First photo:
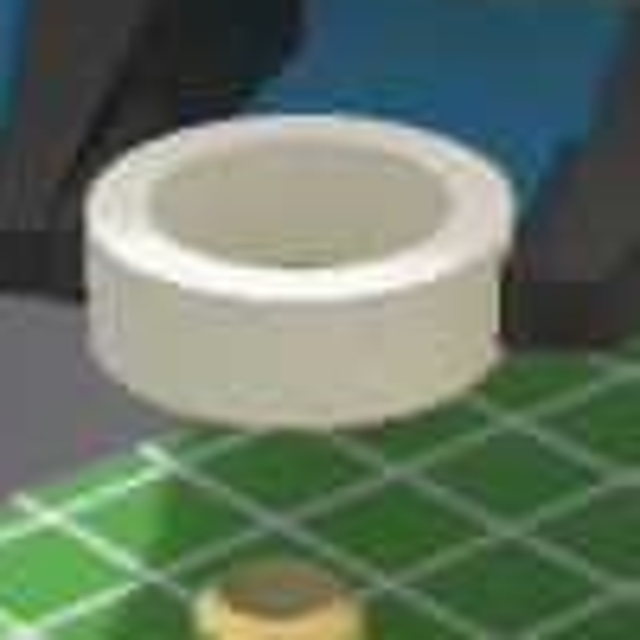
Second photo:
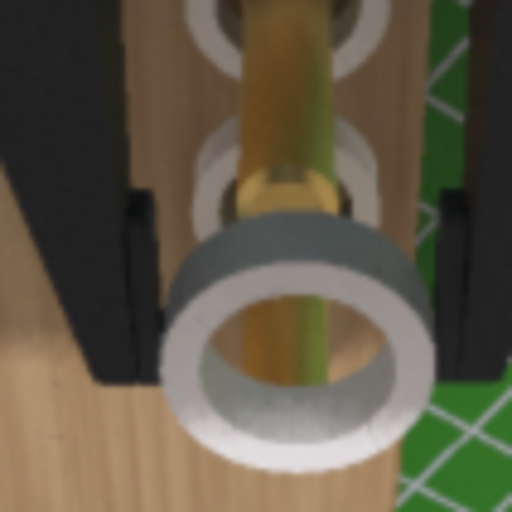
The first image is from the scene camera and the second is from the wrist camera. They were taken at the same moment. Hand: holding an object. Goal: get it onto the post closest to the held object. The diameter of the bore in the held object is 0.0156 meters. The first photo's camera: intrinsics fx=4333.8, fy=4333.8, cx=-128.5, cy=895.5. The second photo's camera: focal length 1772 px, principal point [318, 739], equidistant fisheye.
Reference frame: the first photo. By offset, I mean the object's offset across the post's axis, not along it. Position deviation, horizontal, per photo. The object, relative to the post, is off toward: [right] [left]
Right

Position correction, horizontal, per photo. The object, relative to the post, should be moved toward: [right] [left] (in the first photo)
Left

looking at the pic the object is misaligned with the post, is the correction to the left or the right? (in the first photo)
to the left
